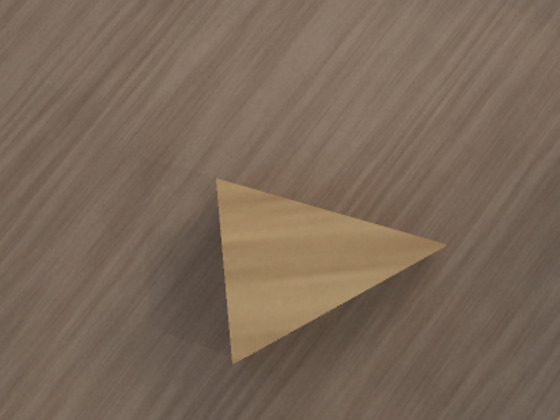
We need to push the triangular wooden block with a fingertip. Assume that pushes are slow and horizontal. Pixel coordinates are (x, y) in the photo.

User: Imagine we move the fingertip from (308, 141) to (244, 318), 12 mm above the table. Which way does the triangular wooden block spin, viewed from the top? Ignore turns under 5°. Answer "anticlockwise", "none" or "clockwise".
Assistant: anticlockwise
